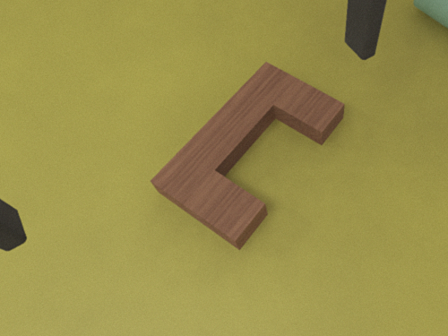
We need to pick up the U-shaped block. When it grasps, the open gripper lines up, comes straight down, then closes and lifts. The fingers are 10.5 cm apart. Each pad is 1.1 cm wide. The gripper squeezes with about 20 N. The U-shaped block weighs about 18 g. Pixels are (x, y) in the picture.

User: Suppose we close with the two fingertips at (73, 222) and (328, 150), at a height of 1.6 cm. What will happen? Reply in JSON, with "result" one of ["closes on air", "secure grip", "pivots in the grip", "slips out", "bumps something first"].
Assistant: {"result": "closes on air"}
